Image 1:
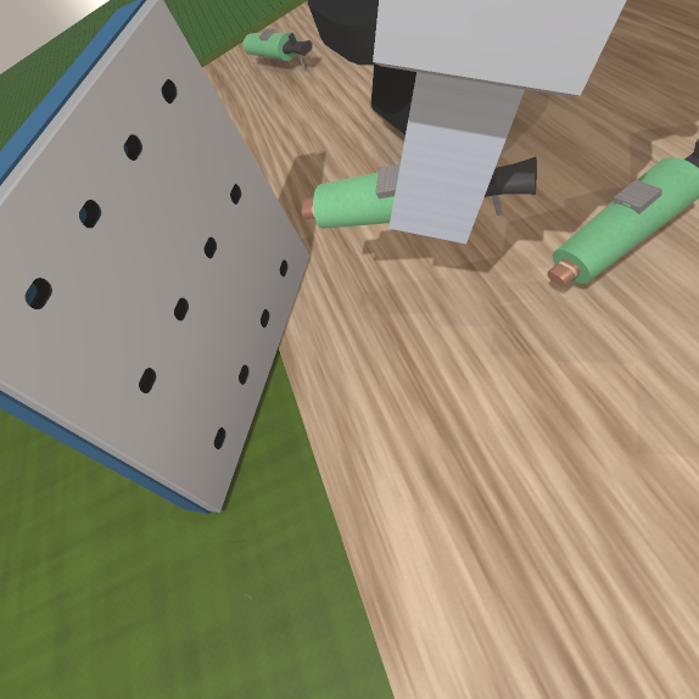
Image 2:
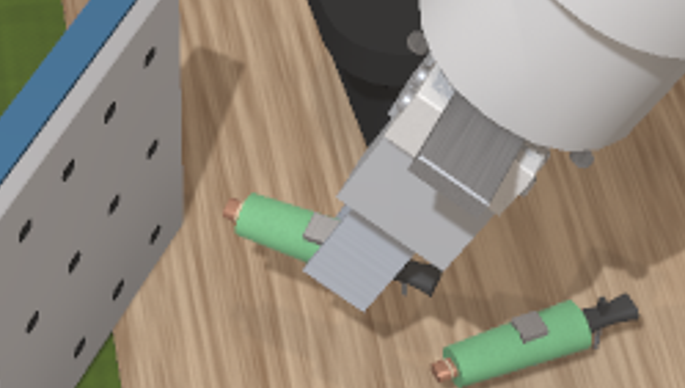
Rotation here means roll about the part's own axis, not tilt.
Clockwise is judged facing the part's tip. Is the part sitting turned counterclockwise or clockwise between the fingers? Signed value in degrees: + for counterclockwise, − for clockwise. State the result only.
-15
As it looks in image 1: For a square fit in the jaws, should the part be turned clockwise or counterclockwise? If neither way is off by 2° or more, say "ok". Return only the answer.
Clockwise
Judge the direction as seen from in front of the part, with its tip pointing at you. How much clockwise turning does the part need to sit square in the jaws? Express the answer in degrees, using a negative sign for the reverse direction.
-15
